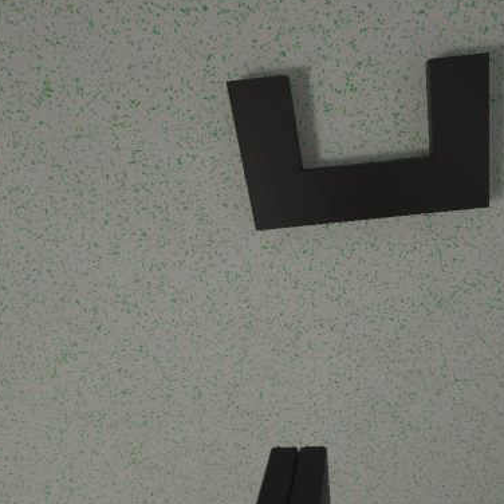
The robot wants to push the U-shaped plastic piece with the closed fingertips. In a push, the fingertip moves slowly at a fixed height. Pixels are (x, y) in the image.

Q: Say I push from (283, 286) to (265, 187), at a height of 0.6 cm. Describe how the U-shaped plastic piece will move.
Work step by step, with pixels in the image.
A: In the image, it goes mostly up.
The center of mass is at (365, 161).
The push's line passes left of the center of mass.
Pushing up, left of the center of mass, turns it clockwise.
Answer: It slides, and turns clockwise by about 20° (seen from above).
